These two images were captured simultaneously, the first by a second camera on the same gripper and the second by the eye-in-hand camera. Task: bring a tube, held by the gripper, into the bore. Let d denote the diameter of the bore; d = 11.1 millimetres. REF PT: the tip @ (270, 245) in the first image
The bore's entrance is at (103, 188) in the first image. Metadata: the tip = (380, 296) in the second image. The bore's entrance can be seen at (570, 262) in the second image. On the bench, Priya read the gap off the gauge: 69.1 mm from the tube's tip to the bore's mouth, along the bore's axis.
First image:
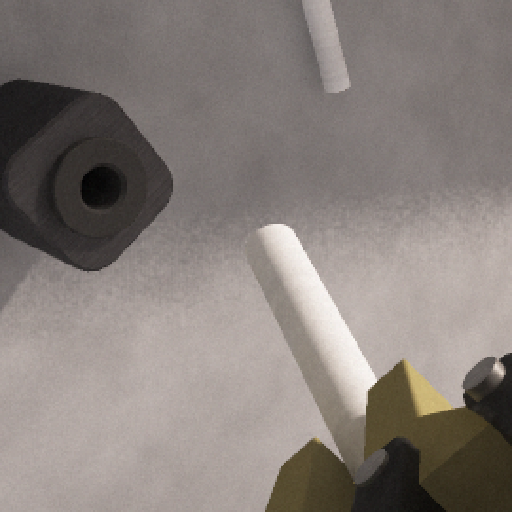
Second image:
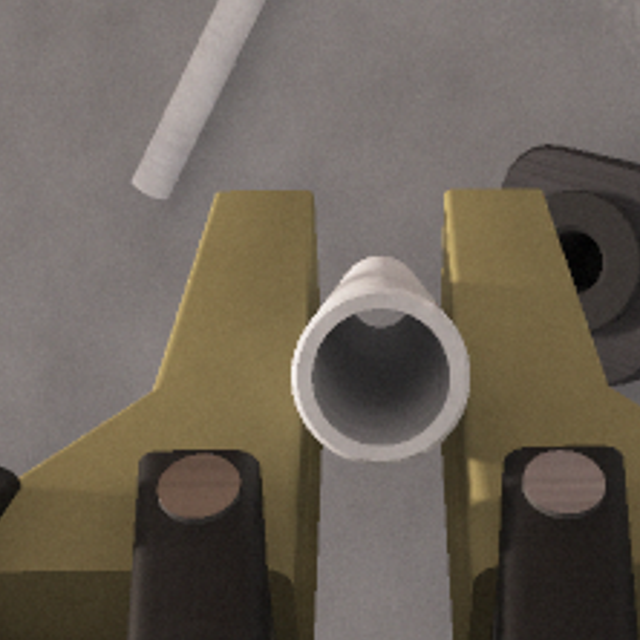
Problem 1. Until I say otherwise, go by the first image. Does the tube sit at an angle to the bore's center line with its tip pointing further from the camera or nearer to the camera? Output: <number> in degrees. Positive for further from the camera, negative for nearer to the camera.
7

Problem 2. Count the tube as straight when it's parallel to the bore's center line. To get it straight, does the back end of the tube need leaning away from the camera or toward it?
Away from the camera

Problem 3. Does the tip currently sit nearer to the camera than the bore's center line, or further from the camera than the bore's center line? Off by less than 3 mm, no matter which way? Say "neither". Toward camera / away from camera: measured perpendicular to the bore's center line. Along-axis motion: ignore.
Nearer

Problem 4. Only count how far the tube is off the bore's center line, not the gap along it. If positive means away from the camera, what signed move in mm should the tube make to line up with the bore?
+4.0 mm

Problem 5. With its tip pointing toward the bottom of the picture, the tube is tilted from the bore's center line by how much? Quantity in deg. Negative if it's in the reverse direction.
-29

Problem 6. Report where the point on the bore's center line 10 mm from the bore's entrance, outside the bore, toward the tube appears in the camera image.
(124, 196)

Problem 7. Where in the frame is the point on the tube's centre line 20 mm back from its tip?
(307, 317)

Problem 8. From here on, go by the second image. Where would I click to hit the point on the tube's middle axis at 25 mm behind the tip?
(380, 309)

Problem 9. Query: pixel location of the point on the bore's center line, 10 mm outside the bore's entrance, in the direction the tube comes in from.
(549, 262)

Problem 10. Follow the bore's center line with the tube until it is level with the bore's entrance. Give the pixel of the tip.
(573, 284)

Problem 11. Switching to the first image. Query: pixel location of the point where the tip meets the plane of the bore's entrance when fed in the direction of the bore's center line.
(89, 183)

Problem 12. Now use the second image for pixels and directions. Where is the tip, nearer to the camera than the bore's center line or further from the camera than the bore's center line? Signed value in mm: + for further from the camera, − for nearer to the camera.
-0.4

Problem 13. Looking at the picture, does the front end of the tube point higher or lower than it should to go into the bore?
higher

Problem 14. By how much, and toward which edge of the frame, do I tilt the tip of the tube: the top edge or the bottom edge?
2° toward the bottom edge
